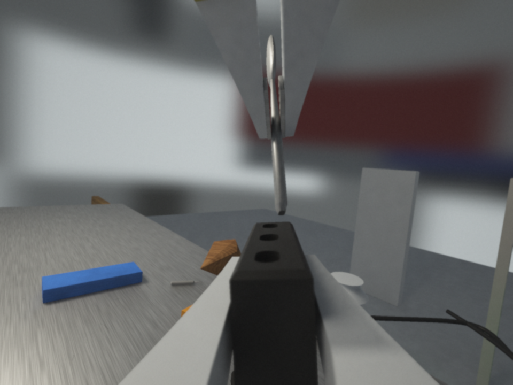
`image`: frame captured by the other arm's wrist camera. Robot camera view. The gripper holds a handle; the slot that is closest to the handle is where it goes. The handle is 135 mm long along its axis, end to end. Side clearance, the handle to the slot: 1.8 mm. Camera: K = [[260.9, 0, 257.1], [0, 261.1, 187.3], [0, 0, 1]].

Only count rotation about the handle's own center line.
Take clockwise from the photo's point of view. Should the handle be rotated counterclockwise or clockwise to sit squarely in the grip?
counterclockwise
